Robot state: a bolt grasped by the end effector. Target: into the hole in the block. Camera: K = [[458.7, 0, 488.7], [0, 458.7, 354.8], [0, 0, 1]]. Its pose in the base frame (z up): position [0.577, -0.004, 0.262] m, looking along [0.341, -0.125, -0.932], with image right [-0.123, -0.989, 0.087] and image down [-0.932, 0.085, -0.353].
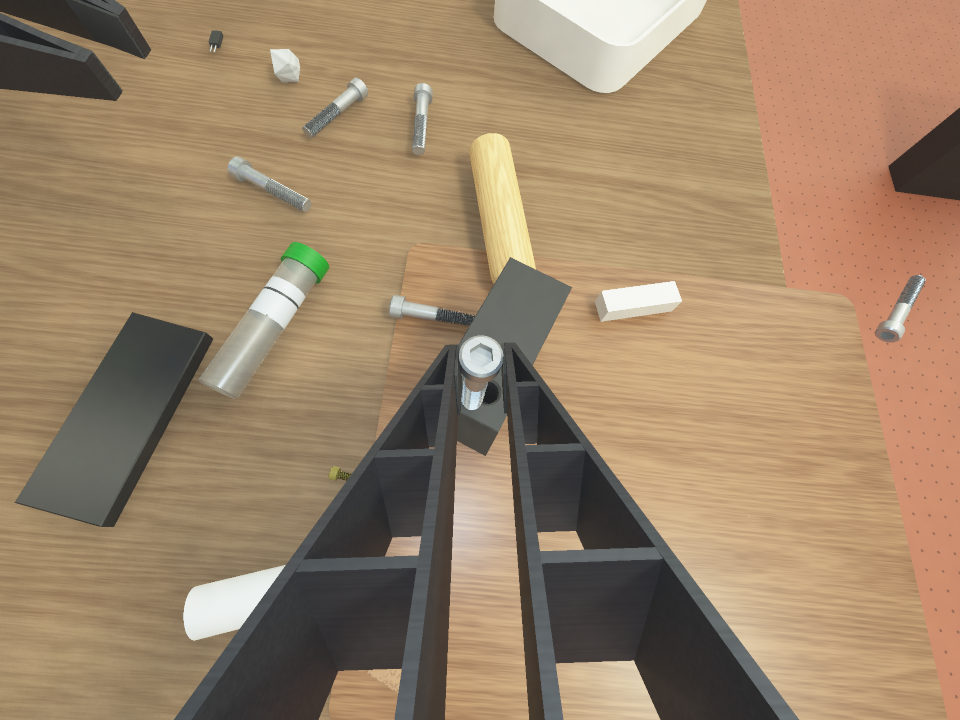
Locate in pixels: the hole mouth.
(487, 391)
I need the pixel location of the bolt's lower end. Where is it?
(471, 400)
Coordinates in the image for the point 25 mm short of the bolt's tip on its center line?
(475, 381)
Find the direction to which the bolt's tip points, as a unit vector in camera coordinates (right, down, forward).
[-0.09, 0.34, 0.94]
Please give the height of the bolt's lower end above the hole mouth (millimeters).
1.4
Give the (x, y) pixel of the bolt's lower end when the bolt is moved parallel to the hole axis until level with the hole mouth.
(471, 401)
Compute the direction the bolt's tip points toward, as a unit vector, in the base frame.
[0.02, 0.00, -1.00]
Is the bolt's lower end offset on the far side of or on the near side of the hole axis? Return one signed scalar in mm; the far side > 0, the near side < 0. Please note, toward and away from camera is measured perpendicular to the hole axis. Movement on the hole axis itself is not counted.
-5.1
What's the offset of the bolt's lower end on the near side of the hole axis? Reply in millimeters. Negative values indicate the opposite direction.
5.1
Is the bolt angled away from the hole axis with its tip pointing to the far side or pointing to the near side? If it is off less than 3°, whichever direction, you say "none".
none
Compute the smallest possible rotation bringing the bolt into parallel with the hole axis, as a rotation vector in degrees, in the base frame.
[0, 1, 0]
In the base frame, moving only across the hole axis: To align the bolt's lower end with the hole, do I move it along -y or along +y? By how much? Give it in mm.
6.4 mm -y
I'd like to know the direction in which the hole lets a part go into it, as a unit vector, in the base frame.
[0.00, 0.00, -1.00]
